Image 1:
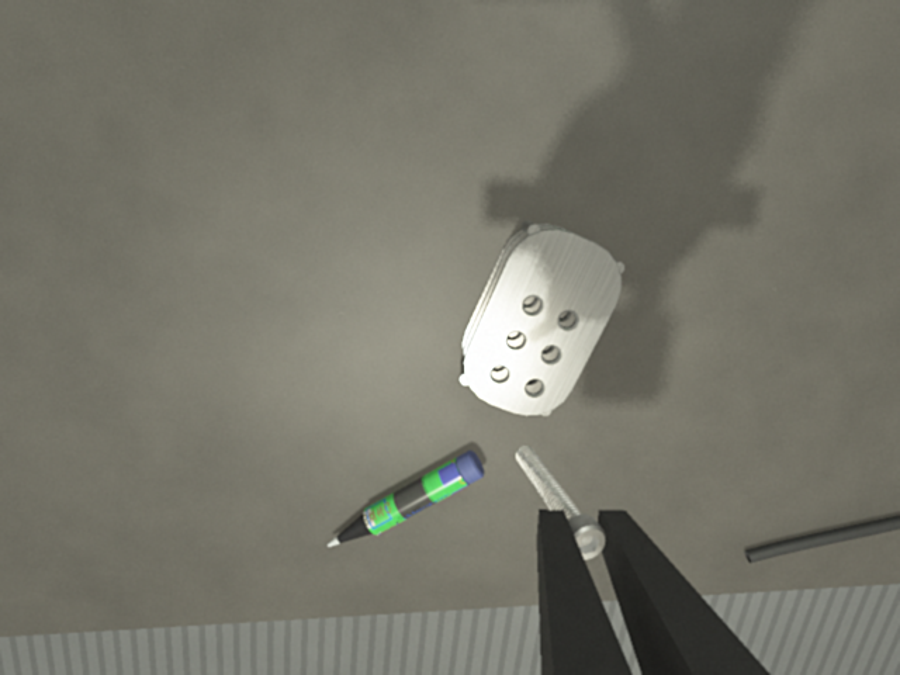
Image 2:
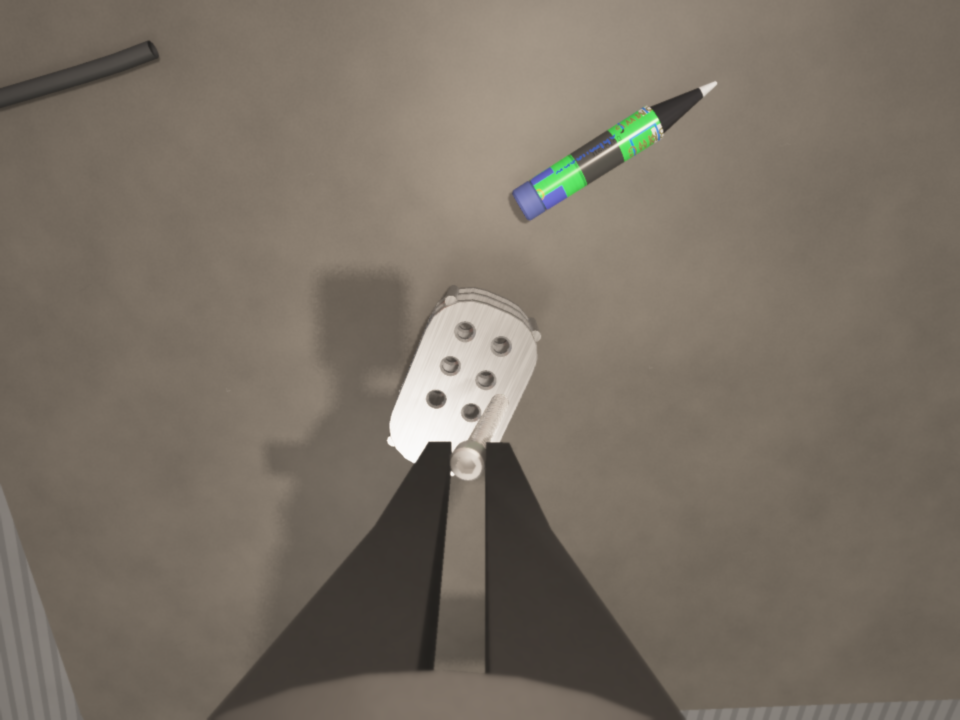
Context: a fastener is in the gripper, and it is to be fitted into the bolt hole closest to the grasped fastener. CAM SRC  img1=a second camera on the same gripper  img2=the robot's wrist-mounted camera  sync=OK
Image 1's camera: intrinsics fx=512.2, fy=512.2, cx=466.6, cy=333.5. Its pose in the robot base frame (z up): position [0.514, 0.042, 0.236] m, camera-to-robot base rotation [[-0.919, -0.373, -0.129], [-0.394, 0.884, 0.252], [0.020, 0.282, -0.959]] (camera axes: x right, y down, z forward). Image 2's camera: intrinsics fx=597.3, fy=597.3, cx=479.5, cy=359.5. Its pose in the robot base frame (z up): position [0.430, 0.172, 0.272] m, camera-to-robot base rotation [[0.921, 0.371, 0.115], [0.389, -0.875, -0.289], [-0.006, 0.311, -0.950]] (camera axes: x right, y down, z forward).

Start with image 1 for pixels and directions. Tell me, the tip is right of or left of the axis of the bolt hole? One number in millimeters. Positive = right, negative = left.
1.8

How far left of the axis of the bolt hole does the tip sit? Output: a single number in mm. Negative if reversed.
-1.8

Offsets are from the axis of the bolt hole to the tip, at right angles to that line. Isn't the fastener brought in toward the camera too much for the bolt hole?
No
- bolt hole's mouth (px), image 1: (500, 374)
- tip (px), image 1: (524, 453)
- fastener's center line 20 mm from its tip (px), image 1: (549, 489)
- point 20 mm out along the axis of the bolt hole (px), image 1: (504, 392)
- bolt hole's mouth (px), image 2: (501, 346)
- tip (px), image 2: (500, 402)
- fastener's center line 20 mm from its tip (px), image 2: (486, 427)
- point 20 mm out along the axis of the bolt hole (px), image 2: (502, 361)
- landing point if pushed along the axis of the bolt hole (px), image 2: (496, 343)
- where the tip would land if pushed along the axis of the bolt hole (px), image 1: (504, 377)

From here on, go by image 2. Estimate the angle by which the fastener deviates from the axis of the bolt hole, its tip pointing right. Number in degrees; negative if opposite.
13.0

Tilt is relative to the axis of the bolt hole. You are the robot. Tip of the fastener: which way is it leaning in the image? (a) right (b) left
a
